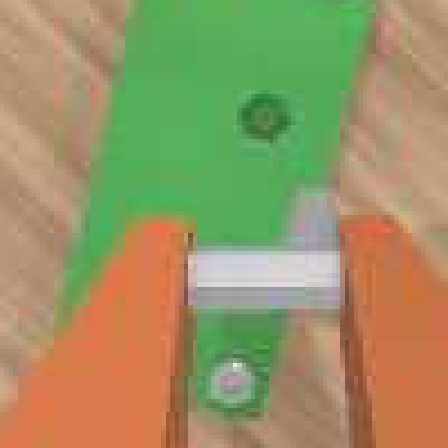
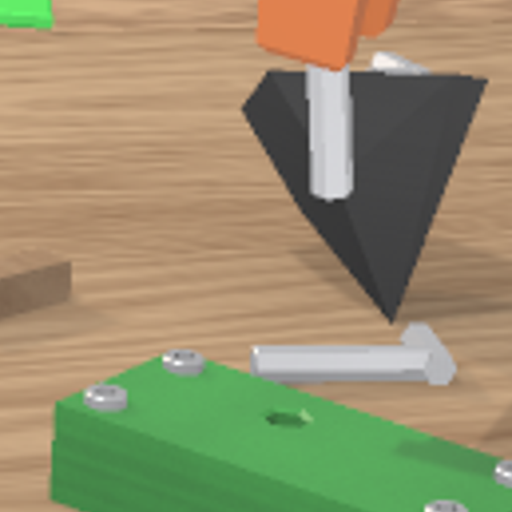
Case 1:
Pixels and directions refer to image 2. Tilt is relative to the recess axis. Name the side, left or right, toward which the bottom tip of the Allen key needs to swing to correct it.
left
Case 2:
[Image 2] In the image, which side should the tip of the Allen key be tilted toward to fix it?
Left
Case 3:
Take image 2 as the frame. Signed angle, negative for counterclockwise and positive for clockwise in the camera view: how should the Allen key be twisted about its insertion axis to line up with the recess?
15.5°
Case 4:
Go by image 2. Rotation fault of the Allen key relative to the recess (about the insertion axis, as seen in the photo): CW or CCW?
CCW
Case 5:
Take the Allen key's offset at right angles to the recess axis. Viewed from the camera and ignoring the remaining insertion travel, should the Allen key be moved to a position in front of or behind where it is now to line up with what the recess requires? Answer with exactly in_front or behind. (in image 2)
in_front
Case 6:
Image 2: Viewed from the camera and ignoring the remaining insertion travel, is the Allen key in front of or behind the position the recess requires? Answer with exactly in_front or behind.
behind
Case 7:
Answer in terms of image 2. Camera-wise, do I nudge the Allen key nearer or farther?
nearer
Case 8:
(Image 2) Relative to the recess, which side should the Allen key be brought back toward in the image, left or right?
Left
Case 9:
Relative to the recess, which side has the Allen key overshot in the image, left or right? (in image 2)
Right
